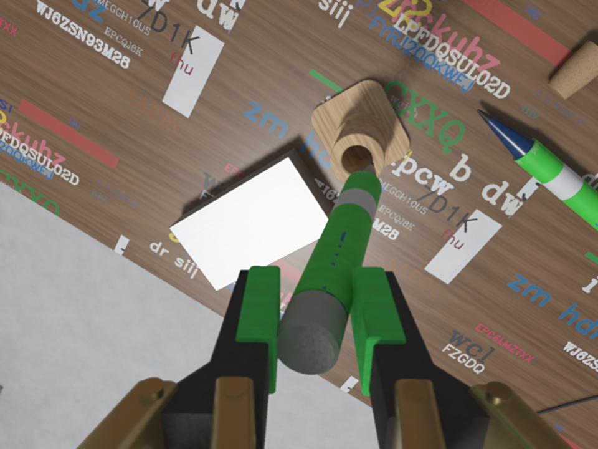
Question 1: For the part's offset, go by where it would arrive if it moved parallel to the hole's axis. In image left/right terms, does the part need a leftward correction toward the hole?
Yes
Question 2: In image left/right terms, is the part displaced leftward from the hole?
No
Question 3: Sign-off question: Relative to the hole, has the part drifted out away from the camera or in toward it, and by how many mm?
In toward the camera, 5 mm
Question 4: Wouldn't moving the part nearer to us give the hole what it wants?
No
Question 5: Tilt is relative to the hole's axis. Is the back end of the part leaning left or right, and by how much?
Left, 3°
